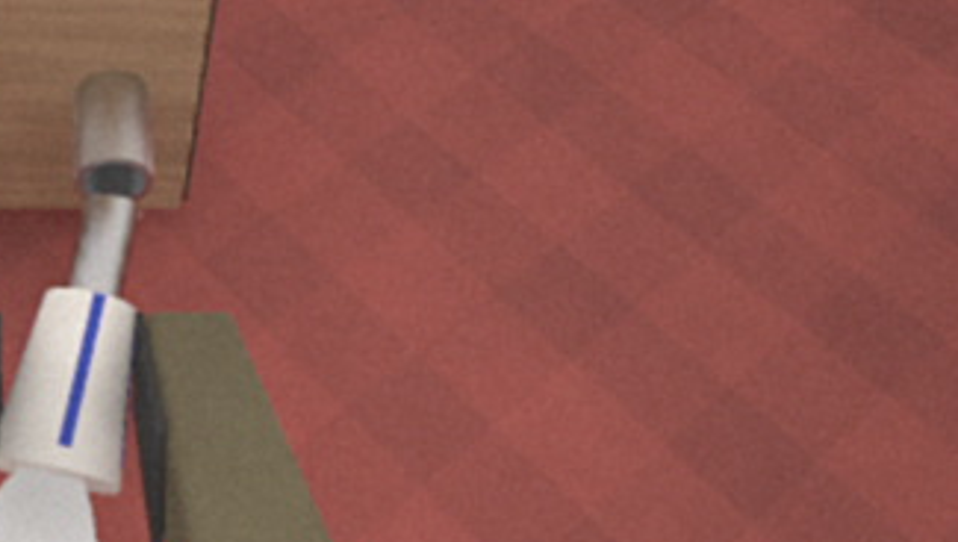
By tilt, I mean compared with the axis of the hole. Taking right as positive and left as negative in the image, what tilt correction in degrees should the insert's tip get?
-13°
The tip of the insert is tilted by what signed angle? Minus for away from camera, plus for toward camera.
+13°
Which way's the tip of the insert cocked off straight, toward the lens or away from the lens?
Toward
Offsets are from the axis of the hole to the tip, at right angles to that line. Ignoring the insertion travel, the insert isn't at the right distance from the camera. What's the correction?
Bring it closer to the camera.
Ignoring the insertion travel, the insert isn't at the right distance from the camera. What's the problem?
It's too far from the camera.
